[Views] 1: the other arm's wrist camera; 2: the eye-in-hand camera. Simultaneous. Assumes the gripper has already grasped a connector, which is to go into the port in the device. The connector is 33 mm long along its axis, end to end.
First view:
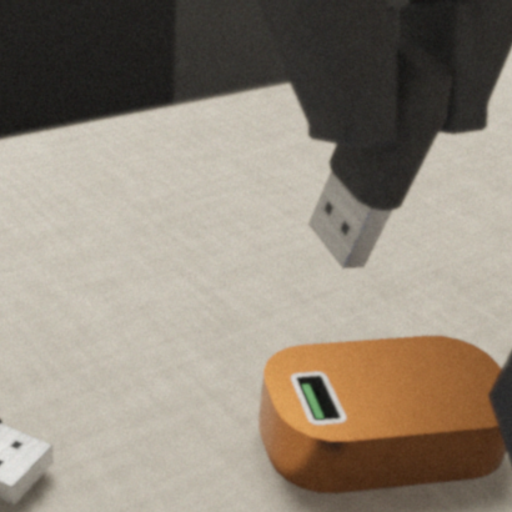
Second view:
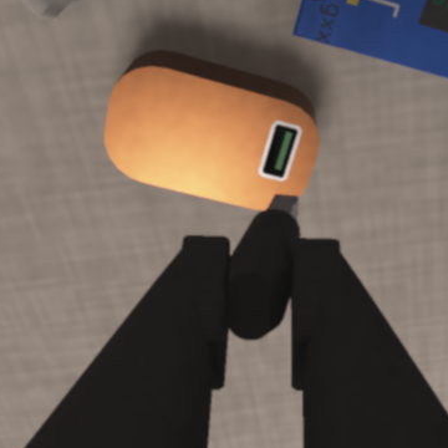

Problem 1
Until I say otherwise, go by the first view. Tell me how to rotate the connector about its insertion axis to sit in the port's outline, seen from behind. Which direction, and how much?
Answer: Clockwise, 14 degrees
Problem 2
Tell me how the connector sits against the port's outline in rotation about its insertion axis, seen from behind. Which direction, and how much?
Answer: Counterclockwise, 14 degrees
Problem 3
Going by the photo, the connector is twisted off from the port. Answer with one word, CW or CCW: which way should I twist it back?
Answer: CW
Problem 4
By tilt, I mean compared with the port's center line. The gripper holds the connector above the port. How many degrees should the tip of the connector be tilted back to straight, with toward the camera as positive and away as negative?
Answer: +2°
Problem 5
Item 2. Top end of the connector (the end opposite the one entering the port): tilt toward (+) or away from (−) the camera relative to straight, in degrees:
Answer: 2°
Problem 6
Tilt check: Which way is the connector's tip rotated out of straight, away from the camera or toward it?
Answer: The tip is rotated 2° away from the camera.
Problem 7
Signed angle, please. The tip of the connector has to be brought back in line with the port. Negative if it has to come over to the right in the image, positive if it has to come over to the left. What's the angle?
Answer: -14°
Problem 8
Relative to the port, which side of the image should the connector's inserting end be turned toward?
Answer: Right
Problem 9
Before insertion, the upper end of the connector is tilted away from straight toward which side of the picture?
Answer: Right
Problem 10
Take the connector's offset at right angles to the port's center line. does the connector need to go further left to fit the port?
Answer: no
